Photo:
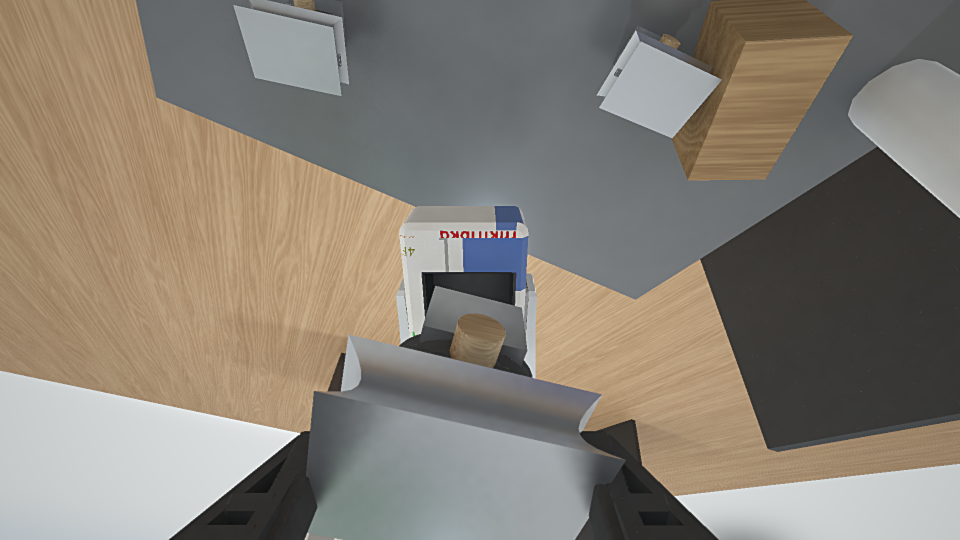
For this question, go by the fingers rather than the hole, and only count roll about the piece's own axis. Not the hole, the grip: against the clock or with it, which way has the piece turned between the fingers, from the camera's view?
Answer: with
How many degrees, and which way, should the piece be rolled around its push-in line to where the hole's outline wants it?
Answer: 15° counterclockwise.
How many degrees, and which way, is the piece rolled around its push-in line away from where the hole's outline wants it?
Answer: 15° clockwise.
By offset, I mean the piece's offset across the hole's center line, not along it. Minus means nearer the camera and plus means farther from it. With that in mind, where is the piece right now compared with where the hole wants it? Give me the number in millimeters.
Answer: -3.3 mm
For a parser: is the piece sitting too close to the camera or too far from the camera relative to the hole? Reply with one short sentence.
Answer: It is too close to the camera.
